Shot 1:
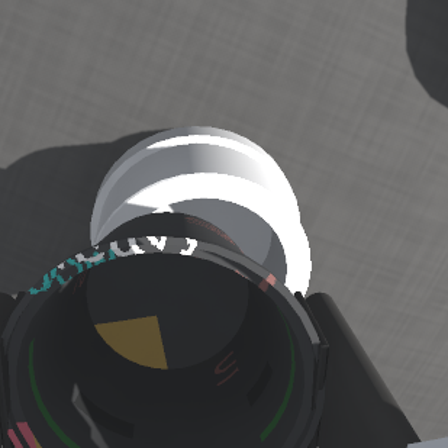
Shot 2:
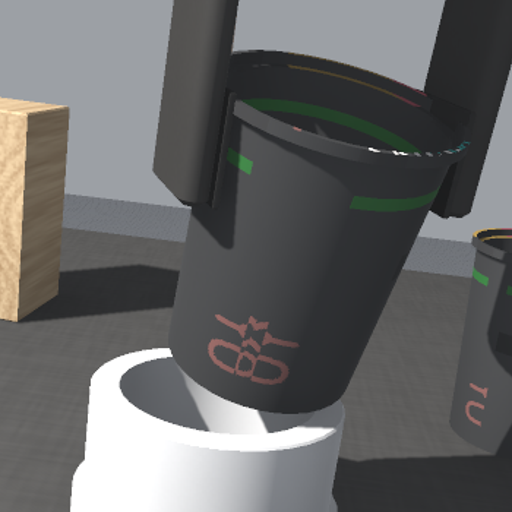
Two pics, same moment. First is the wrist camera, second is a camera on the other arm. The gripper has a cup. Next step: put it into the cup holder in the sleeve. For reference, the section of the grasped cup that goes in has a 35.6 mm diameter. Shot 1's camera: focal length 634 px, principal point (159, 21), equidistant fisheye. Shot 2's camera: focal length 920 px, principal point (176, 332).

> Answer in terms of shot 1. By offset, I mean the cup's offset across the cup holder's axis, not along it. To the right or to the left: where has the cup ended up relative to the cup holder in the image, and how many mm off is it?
To the left, 7.5 mm

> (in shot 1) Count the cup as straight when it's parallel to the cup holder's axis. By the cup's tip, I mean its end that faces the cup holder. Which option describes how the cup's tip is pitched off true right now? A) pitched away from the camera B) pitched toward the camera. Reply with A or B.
A
